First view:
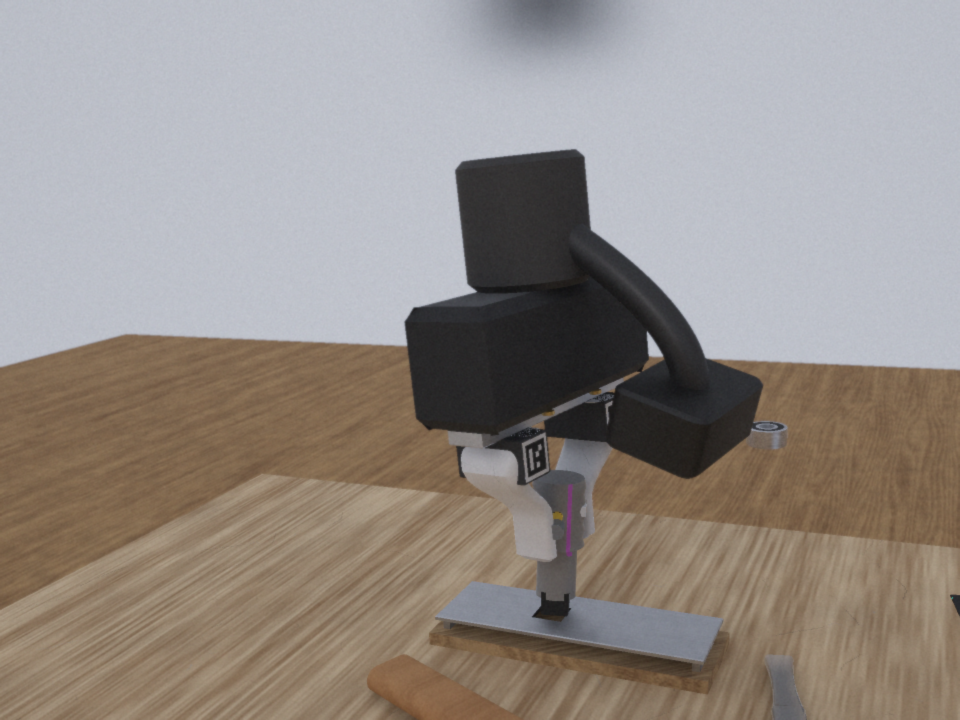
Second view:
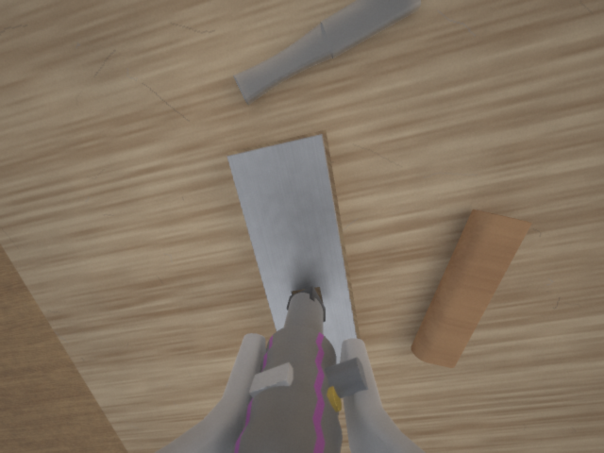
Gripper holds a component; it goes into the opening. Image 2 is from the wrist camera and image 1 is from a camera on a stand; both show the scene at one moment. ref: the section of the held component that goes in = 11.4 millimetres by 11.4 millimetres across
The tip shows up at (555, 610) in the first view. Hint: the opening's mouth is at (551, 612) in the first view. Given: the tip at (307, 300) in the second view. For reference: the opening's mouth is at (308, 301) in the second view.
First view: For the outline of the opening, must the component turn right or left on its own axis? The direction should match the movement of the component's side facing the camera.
left
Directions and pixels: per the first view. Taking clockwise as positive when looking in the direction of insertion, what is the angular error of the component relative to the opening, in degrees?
-17°
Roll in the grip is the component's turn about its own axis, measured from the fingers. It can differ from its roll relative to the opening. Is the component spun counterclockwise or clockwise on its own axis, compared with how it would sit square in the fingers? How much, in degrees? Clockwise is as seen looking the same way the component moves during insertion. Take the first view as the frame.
30° counterclockwise
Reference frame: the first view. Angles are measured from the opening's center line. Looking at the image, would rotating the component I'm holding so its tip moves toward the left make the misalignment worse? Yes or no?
Yes
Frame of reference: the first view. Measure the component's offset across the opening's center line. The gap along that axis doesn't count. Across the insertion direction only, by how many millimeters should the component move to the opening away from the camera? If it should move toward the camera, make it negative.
+1 mm
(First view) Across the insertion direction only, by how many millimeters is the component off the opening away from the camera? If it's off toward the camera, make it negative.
-1 mm
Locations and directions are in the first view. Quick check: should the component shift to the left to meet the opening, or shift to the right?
It should shift to the left.
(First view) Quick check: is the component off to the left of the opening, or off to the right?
It's off to the right.
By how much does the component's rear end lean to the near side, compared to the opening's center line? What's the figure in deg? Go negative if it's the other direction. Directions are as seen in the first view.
-1
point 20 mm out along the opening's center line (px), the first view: (550, 567)
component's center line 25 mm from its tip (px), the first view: (557, 553)
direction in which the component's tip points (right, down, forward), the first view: [-0.02, 0.98, 0.20]
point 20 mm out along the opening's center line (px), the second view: (306, 336)
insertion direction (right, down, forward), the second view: [0.05, -0.26, 0.96]
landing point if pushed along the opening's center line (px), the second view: (307, 298)
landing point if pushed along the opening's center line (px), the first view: (555, 613)
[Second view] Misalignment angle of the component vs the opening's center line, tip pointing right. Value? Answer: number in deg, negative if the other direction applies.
+3
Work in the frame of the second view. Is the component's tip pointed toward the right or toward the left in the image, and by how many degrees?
Toward the right, 3°
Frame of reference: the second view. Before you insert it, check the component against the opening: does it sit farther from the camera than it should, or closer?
Closer
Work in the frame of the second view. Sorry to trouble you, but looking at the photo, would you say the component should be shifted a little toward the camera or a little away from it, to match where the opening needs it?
away
